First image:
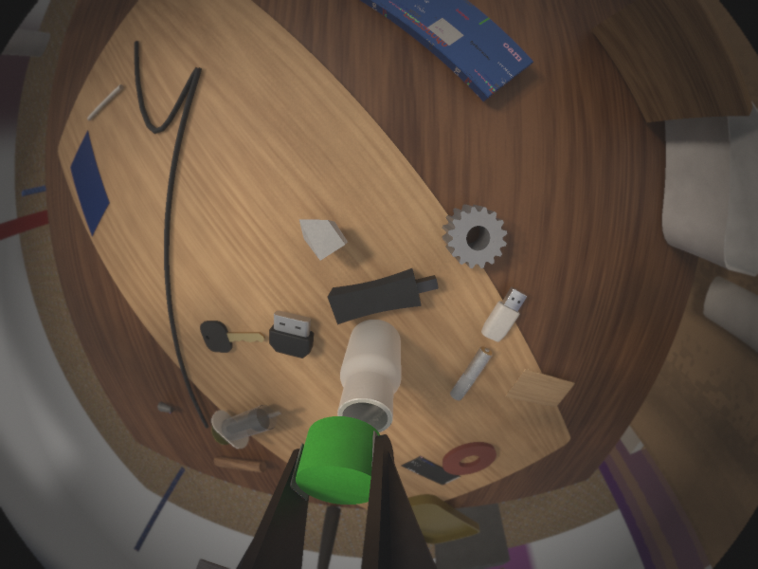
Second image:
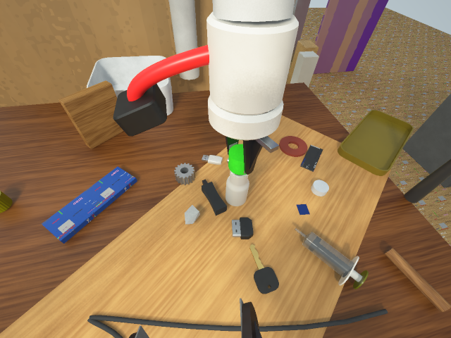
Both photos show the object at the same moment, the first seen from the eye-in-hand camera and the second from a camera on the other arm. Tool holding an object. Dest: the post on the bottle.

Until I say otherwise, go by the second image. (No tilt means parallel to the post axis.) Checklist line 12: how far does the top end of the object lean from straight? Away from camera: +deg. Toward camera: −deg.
2°
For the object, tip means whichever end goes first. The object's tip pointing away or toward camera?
toward
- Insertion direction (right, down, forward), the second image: [-0.04, 0.64, 0.76]
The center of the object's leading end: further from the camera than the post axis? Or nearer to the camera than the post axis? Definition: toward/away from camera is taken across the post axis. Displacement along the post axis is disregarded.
Nearer
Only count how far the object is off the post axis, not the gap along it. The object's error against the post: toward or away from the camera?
Toward
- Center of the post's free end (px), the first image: [364, 418]
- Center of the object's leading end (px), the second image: [240, 166]
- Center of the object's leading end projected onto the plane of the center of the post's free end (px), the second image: [239, 173]
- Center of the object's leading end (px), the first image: [344, 440]
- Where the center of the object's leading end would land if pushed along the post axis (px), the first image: [349, 414]
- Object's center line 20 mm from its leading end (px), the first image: [339, 479]
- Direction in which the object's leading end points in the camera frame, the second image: [-0.02, 0.68, 0.74]
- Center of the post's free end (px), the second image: [239, 169]
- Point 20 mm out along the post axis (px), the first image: [360, 452]
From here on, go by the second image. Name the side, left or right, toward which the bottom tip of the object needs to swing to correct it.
left
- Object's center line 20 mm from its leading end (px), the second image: [241, 154]
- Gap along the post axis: 16 mm
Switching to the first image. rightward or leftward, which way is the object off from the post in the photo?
leftward
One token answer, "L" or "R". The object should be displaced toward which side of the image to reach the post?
R
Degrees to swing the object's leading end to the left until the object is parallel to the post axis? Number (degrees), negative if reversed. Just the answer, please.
-3
